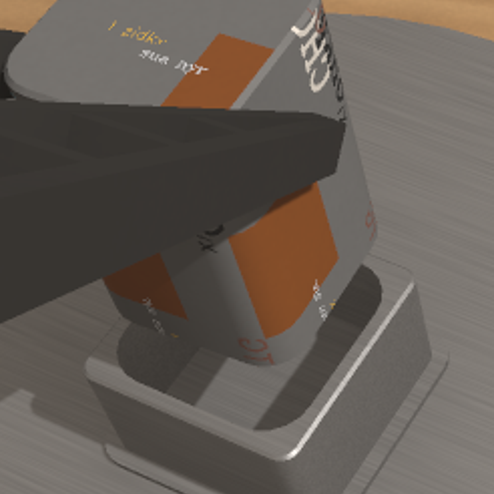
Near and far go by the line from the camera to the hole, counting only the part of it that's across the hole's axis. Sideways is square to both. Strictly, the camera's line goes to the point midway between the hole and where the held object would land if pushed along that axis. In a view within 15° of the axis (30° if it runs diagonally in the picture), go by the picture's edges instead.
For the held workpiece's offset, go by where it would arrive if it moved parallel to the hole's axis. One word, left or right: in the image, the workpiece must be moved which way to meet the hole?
left
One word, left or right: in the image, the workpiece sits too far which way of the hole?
right
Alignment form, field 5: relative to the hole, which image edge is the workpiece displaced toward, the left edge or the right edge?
Right edge
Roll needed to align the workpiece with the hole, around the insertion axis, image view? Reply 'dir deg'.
cw 3.0
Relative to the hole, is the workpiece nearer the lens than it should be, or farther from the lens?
Nearer
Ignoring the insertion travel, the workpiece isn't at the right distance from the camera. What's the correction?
Move it farther from the camera.
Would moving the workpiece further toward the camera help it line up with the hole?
No
